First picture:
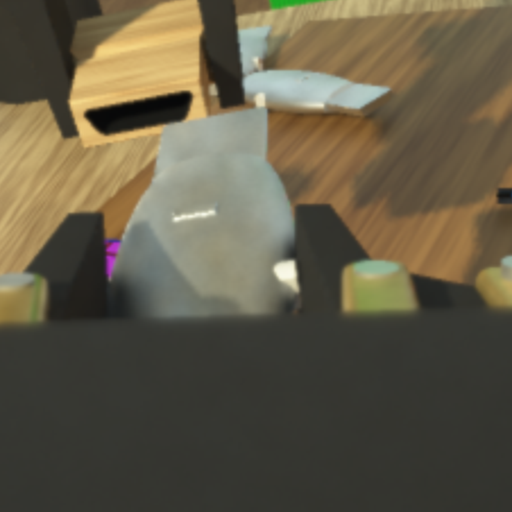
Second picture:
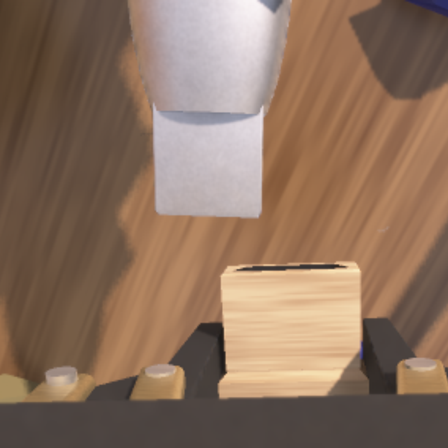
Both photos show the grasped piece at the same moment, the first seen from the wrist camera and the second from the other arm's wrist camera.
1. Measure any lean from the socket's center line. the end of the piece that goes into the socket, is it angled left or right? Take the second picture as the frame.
left
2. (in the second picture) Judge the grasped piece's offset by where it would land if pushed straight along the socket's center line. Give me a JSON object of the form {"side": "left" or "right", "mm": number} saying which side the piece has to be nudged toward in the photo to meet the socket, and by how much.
{"side": "right", "mm": 14.6}
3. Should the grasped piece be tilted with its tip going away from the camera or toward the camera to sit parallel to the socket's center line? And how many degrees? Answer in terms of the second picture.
toward, 0.3°
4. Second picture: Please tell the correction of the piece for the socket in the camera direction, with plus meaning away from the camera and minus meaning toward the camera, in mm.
-1.2 mm
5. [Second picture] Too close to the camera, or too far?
Too far.
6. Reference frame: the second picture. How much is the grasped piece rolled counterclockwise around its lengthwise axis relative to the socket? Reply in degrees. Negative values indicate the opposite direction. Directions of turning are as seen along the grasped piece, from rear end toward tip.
2.1
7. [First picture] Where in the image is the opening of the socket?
[140, 114]
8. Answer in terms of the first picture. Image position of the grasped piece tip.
[216, 125]
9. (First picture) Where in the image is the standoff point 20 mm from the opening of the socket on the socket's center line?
[135, 169]
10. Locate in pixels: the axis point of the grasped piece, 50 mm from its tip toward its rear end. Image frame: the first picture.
[198, 304]
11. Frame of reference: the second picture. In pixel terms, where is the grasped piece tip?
[209, 215]
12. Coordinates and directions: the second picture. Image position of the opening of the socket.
[290, 267]
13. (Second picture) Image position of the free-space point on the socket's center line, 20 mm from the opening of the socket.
[287, 154]
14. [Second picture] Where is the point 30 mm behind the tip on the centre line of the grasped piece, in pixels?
[209, 32]
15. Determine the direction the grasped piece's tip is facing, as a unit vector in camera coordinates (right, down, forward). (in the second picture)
[-0.03, 0.95, 0.31]
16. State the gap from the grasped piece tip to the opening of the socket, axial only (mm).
10.0 mm
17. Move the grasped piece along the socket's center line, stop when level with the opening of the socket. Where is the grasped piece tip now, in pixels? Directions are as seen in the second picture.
[212, 270]
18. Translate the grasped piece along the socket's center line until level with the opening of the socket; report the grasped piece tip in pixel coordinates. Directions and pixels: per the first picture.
[215, 99]
